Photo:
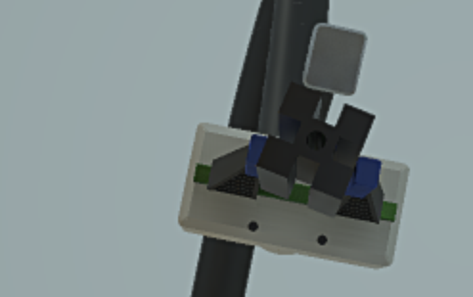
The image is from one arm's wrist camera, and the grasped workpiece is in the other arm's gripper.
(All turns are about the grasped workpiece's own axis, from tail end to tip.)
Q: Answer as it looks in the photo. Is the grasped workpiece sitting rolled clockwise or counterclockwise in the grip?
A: clockwise
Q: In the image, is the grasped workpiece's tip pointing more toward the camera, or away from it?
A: toward
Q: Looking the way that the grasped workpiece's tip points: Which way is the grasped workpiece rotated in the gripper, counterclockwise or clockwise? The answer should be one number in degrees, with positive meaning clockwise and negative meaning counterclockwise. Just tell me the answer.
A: -11
